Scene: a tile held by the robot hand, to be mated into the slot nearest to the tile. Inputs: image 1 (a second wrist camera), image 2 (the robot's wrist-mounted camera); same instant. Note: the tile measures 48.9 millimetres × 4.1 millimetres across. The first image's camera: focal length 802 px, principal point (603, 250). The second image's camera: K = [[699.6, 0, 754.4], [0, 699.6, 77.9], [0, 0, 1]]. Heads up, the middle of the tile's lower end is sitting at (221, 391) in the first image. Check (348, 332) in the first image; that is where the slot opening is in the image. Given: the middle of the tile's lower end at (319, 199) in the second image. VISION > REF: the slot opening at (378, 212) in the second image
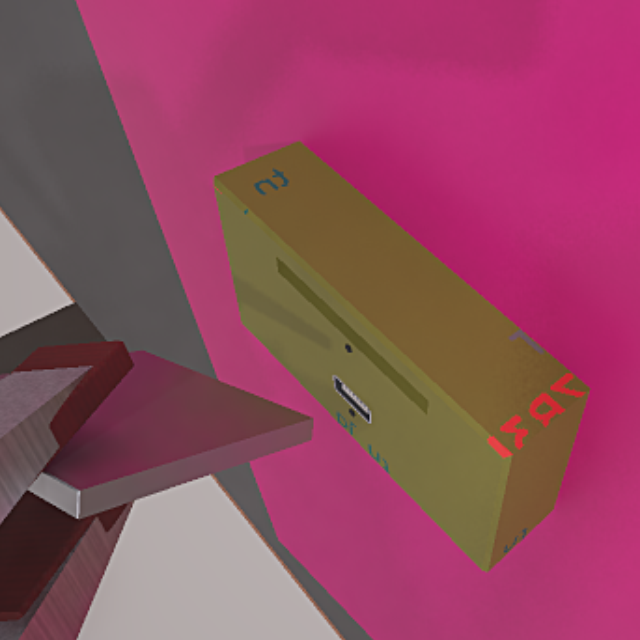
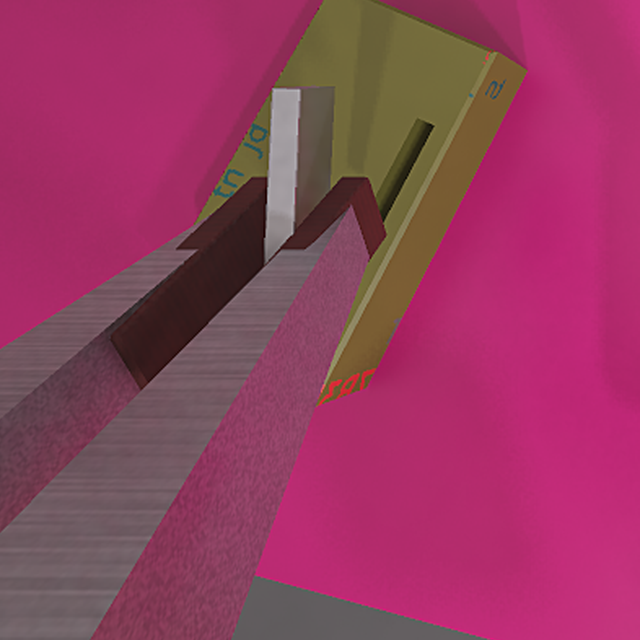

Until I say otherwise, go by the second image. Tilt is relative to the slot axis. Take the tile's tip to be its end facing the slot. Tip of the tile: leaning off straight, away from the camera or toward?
Away
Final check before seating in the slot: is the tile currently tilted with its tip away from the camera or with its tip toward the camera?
It is tilted with its tip 28° away from the camera.
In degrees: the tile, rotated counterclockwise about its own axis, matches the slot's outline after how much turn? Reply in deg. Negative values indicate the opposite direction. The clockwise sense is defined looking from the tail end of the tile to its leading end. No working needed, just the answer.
-23
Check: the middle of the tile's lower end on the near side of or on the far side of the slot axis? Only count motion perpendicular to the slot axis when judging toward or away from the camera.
Near side
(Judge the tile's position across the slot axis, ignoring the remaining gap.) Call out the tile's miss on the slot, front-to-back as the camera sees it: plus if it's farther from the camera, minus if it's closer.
-2.0 mm
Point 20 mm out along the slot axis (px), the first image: (261, 385)
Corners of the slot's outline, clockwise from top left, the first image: (275, 255), (428, 400), (427, 415), (278, 272)
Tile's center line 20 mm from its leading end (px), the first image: (115, 417)
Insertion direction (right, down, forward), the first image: [0.64, -0.45, 0.62]
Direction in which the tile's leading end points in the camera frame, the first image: [0.47, -0.06, 0.88]
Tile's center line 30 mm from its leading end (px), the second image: (291, 225)
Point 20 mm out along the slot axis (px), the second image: (327, 209)
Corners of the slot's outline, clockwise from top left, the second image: (417, 117), (434, 125), (336, 311), (318, 302)
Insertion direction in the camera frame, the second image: [0.04, 0.22, 0.98]
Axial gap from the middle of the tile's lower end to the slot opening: 26.4 mm
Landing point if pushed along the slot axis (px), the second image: (387, 204)
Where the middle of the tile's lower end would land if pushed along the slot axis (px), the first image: (340, 321)
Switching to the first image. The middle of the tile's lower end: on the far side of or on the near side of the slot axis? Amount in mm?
Far side, 0.5 mm
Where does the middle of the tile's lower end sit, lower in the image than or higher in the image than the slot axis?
Higher
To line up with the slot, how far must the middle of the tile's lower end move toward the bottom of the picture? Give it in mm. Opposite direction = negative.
2.8
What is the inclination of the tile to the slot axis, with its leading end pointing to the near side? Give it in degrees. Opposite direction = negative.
-25
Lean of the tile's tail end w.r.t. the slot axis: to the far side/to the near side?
Near side
